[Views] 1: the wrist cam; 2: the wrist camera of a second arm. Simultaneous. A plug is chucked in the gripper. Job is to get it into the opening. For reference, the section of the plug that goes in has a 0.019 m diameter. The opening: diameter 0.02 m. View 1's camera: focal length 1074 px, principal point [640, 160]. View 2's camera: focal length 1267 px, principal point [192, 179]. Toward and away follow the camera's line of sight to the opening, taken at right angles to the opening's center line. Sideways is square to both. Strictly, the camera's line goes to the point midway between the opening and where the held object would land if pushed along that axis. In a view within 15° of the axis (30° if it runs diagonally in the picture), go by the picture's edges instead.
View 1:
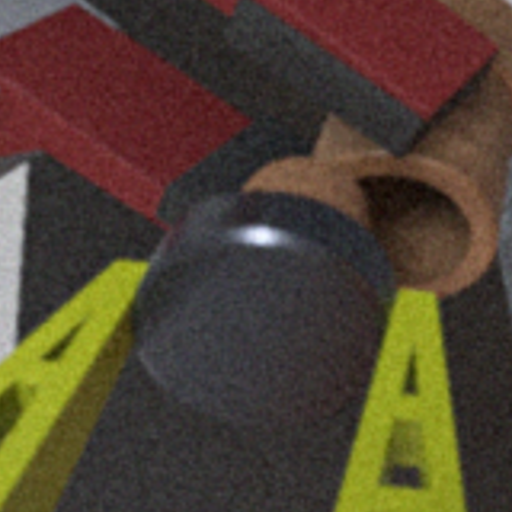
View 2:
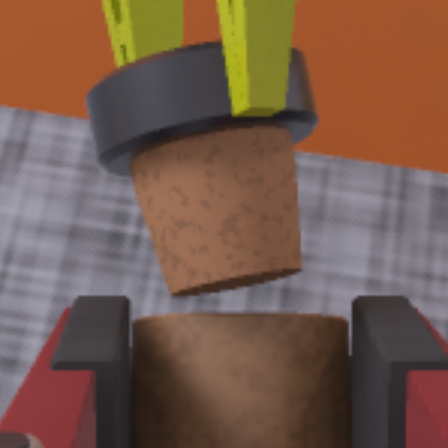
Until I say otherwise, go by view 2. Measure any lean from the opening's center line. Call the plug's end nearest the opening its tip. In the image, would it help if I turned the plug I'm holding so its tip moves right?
No
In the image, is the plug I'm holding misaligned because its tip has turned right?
Yes
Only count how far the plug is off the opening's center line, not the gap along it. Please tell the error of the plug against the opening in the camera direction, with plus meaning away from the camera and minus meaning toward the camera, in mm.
-11.8 mm
